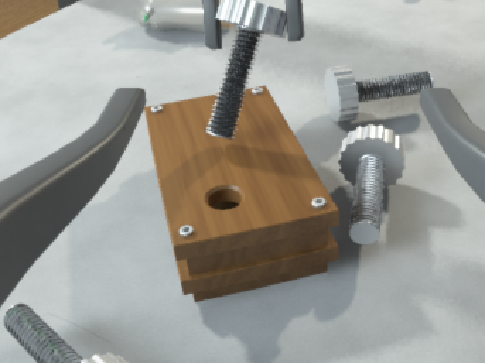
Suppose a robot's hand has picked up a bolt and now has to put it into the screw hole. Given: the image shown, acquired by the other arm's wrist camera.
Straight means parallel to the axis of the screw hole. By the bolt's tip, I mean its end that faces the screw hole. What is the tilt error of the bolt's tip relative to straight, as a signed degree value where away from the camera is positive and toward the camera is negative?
-24°
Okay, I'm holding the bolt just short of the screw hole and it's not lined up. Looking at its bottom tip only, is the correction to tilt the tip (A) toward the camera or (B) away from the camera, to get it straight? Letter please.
B
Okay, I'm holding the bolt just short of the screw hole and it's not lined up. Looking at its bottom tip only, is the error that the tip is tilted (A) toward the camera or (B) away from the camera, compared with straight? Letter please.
A
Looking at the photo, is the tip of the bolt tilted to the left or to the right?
To the left.
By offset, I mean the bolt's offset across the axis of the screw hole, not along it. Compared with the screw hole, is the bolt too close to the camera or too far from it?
Too far
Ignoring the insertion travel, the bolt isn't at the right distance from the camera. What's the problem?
It's too far from the camera.
